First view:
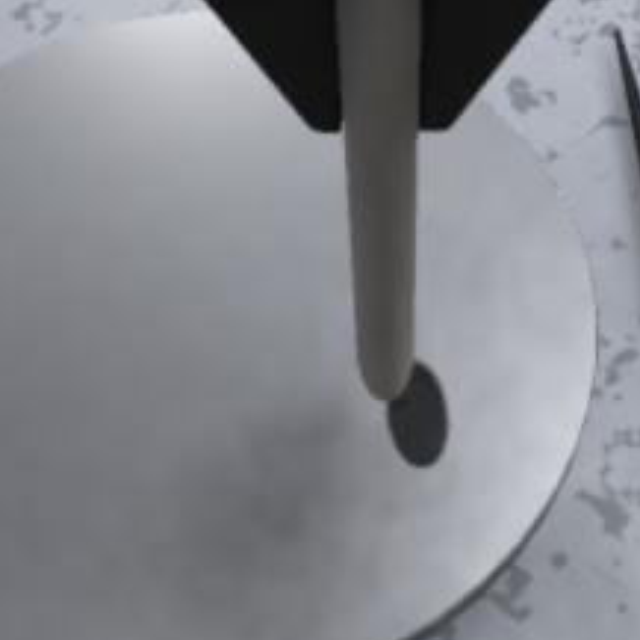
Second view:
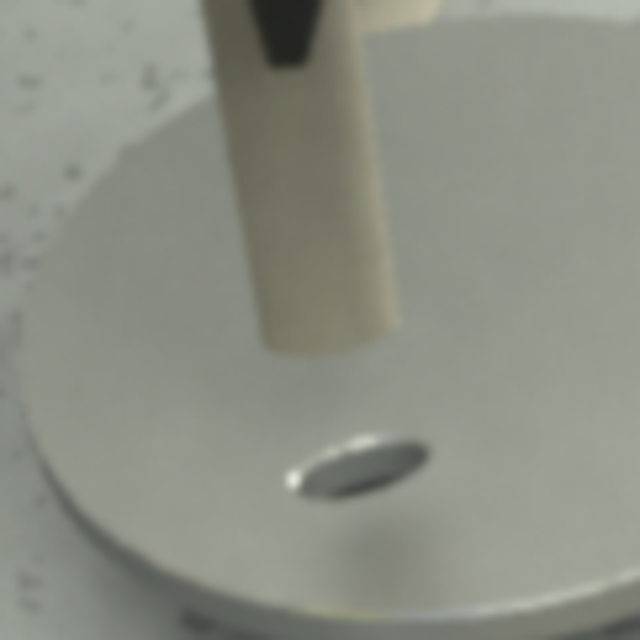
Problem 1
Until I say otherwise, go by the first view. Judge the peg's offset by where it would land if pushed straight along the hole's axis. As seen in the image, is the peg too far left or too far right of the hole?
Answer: Too far left
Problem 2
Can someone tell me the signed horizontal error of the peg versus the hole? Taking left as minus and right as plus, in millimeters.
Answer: -4.4 mm
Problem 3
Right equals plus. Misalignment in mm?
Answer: -4.4 mm
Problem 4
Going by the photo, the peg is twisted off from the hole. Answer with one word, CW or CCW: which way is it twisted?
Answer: CW
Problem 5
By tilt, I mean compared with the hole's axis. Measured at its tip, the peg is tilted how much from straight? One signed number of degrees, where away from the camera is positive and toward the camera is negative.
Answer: -3°
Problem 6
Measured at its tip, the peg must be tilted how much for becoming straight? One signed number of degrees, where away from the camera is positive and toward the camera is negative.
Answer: +3°
